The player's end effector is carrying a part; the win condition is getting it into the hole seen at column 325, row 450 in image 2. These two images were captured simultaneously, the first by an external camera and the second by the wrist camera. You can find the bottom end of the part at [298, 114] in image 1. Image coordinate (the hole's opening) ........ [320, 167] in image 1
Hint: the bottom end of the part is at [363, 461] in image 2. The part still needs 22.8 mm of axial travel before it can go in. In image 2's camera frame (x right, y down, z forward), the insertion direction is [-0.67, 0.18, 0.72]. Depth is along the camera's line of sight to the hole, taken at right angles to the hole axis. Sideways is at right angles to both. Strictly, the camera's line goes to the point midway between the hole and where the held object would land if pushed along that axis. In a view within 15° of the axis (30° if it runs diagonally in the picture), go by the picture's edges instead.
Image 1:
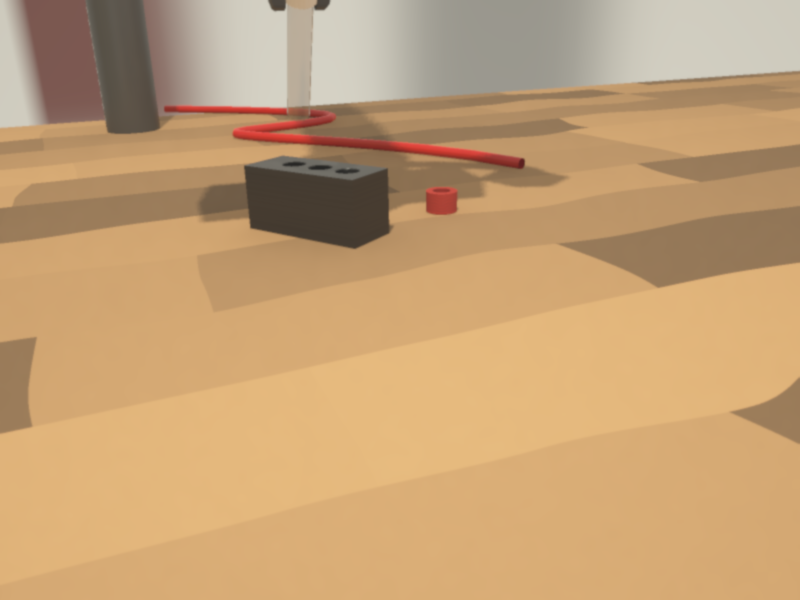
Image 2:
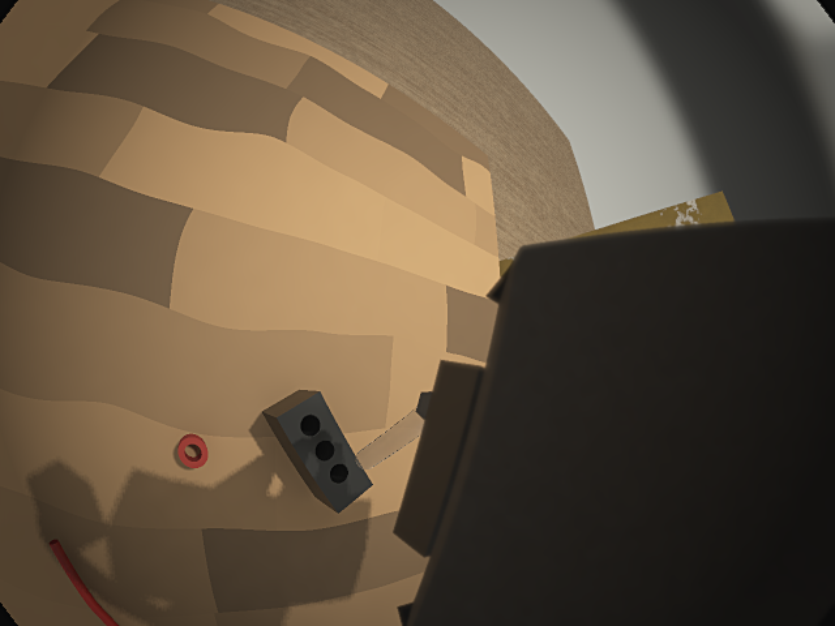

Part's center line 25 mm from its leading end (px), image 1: [299, 64]
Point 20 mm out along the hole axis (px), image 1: [317, 120]
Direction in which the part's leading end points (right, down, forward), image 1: [-0.13, 0.58, 0.81]
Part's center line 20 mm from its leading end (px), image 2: [389, 442]
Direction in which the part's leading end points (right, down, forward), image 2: [-0.63, 0.66, 0.41]
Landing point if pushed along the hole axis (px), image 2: [339, 451]
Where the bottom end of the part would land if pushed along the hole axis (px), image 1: [302, 168]
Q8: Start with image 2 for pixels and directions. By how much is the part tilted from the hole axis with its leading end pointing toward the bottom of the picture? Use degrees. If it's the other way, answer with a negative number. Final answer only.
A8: +32
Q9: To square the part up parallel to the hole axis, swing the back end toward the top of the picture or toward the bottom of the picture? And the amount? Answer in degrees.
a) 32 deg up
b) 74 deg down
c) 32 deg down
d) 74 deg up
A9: c
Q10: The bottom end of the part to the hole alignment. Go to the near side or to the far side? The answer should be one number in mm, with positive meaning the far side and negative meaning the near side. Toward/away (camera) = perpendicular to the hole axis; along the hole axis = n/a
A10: -8
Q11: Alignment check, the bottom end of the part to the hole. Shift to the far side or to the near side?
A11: Near side
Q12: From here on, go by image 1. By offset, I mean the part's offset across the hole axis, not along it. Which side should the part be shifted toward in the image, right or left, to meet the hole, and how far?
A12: Right, 8 mm
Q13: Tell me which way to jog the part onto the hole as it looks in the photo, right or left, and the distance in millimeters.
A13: Right, 8 millimeters
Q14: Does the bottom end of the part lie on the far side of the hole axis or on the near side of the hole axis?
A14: Near side
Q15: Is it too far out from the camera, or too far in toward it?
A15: Too far in toward the camera, 1 mm.
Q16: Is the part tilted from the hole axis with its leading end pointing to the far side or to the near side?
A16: Far side
